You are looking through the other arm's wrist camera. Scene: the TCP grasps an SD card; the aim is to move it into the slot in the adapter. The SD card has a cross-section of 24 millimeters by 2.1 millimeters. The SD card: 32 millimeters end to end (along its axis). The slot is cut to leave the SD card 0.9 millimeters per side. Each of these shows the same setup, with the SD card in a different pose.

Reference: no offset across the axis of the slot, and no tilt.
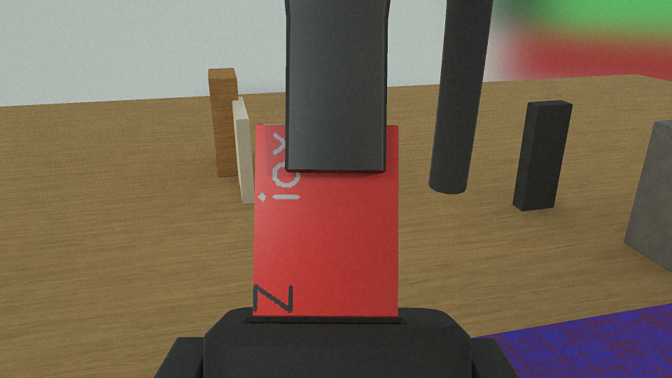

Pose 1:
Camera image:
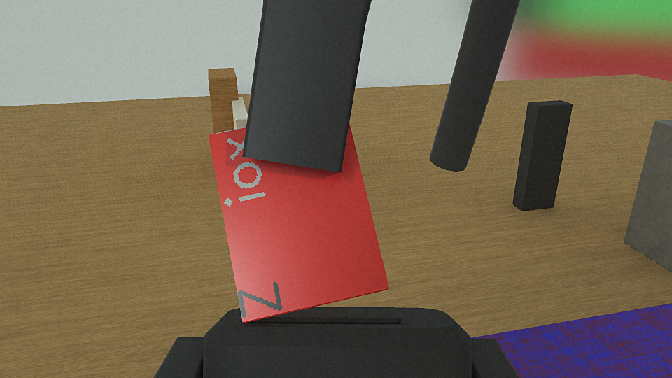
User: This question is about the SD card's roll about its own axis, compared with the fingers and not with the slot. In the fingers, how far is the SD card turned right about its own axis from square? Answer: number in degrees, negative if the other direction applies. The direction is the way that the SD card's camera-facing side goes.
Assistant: 3

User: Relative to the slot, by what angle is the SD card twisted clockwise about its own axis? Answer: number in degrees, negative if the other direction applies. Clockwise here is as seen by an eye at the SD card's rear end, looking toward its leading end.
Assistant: 0

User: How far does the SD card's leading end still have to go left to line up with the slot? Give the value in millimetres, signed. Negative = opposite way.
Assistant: -1.4

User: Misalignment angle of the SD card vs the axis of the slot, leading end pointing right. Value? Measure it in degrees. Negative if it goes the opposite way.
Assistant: 13

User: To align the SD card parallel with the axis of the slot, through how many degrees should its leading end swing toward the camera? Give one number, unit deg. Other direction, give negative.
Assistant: -9

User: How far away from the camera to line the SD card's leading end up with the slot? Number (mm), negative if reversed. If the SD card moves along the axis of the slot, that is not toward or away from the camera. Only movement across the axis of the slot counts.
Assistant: 2.8
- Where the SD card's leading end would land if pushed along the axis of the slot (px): (316, 324)
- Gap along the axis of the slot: 2.9 mm

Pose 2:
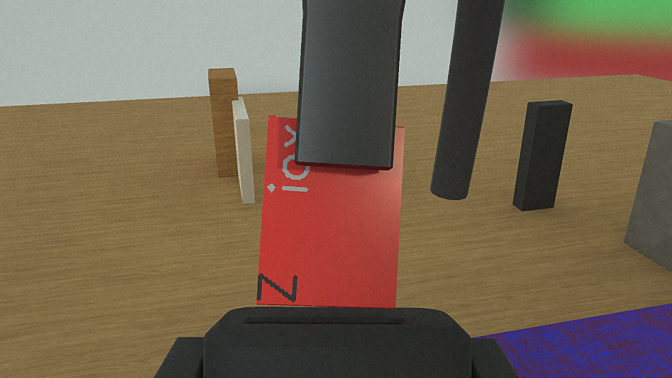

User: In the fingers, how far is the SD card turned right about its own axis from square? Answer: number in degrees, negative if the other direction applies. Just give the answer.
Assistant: 8

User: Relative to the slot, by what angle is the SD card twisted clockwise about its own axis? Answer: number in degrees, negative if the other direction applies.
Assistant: -8

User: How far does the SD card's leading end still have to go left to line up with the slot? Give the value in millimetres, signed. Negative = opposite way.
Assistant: 0.1

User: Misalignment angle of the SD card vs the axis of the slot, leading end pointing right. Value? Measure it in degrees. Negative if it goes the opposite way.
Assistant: -3

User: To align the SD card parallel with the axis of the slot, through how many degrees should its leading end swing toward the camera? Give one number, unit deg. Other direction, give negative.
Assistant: 0

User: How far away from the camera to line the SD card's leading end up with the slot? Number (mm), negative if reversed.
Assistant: -2.5
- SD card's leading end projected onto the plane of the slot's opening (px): (326, 317)
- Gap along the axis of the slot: 2.0 mm

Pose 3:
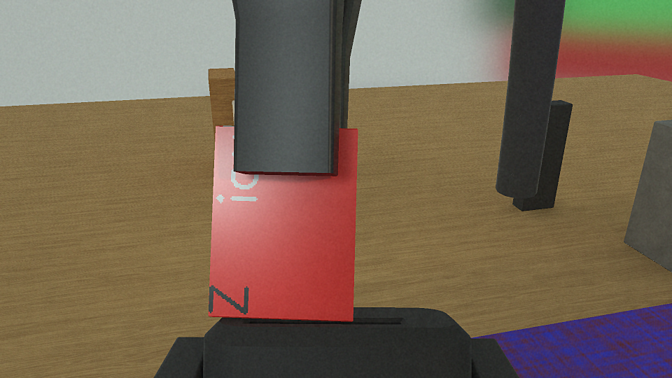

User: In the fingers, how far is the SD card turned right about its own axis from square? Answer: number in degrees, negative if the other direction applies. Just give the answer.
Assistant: 6

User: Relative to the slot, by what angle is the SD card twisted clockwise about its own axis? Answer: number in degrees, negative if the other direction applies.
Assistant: 3

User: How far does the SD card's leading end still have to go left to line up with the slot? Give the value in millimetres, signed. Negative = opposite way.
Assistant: -7.4

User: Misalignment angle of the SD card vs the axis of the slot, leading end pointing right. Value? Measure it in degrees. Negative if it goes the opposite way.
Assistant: -1

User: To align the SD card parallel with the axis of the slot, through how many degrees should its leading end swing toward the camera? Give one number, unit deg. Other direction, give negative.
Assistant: 0
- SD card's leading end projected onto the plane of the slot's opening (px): (281, 320)
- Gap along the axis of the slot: 0.4 mm

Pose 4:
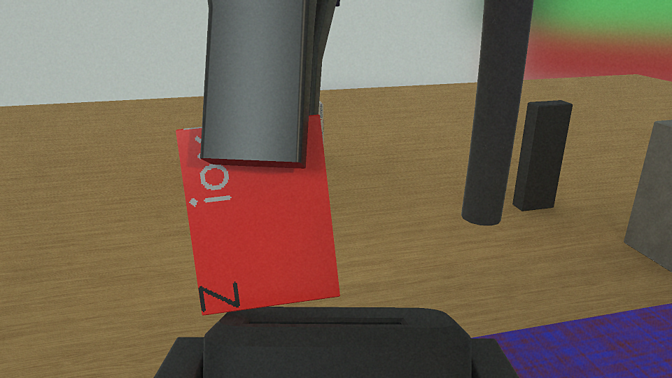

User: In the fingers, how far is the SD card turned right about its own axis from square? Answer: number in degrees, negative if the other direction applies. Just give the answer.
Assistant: 9

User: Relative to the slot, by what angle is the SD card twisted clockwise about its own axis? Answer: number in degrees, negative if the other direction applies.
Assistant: -4

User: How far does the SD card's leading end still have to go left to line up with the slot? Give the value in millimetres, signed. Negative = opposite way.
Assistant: -9.1

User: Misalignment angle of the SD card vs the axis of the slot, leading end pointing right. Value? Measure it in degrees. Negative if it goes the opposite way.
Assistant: 7

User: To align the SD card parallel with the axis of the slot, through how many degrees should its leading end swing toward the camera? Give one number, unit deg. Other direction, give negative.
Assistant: 8

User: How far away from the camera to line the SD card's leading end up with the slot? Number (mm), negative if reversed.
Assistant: -4.9
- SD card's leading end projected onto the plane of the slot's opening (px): (272, 314)
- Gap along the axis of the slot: 1.8 mm
